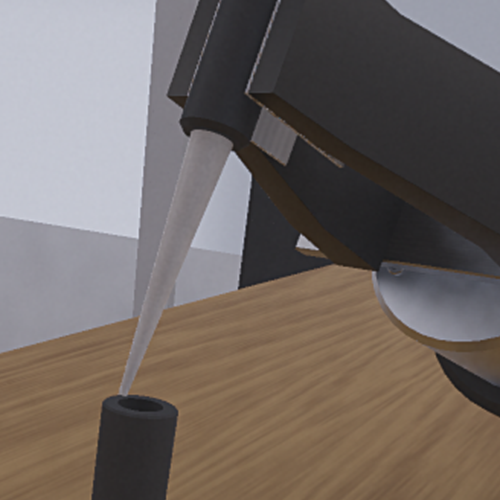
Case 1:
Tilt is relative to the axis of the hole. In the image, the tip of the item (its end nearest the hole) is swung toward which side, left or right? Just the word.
left

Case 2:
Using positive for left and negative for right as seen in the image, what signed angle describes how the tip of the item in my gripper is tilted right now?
12.2°

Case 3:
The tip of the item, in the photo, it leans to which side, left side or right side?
left

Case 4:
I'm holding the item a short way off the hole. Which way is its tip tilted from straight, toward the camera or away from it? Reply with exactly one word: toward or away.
toward

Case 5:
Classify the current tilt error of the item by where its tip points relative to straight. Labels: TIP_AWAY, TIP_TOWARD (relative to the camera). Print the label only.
TIP_TOWARD

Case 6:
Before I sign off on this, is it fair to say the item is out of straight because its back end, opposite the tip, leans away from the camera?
Yes

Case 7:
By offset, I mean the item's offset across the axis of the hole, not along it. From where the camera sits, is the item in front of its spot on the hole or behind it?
in front

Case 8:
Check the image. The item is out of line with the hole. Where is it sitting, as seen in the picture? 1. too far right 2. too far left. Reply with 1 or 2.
2

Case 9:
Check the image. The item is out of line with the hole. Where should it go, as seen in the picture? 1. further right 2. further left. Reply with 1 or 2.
1
